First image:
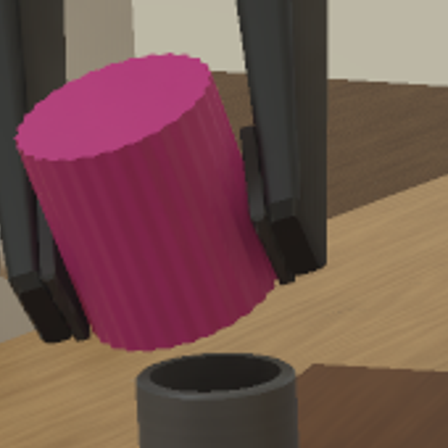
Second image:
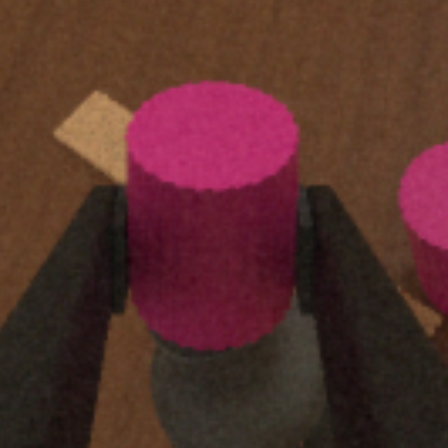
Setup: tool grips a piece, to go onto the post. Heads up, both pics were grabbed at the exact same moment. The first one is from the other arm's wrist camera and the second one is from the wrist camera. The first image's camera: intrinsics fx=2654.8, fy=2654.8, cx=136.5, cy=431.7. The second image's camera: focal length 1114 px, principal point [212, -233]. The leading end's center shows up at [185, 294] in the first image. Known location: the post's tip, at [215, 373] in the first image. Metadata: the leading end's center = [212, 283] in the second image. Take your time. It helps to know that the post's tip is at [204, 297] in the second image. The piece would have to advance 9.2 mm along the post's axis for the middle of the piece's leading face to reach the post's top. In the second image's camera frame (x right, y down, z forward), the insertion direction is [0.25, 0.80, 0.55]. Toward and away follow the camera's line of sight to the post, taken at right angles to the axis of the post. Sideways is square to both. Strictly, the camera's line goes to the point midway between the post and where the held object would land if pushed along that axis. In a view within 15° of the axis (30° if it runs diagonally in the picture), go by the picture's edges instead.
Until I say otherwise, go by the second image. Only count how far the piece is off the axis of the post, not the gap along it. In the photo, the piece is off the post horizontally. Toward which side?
The right side
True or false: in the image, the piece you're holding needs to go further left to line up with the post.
True
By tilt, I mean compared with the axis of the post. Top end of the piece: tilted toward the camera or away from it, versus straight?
Away
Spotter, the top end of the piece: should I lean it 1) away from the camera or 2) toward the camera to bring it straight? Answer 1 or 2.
2
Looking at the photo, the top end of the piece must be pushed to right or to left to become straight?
left
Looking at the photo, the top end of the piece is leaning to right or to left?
right
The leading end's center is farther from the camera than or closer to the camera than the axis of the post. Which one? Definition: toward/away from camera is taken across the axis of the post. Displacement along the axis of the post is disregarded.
Closer
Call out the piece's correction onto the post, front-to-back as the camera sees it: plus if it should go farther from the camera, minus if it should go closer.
+4.7 mm
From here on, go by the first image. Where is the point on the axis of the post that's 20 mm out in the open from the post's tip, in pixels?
[207, 215]
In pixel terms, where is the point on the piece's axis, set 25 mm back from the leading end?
[118, 122]
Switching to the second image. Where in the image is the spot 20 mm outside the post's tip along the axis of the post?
[170, 225]
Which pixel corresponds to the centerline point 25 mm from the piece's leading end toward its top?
[212, 145]
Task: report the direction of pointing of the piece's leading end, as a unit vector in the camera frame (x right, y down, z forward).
[0.00, 0.95, 0.32]
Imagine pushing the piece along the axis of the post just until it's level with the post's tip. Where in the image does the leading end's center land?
[227, 315]
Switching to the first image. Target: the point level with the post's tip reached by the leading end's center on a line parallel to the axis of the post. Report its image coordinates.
[189, 366]
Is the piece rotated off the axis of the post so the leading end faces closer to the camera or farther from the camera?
Farther
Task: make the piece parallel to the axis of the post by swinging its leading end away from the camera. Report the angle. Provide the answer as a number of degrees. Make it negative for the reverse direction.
-15
